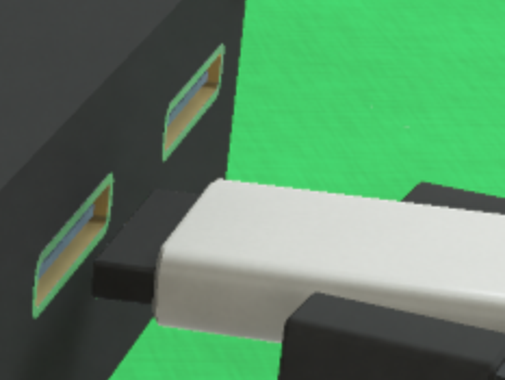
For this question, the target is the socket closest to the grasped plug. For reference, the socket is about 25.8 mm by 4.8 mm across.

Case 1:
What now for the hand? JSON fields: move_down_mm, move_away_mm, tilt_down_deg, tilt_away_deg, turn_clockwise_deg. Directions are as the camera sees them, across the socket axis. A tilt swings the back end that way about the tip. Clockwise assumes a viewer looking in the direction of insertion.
{"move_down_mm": 1.2, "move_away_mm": -3.3, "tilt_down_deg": 3, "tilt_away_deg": 0, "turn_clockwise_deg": -2}
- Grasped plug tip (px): (123, 241)
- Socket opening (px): (73, 243)
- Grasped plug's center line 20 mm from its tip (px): (316, 266)
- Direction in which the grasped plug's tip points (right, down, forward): [-0.93, -0.13, 0.33]
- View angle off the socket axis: 77 degrees
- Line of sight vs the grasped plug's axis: 77 degrees
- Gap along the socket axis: 4.3 mm
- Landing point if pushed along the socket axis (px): (83, 233)
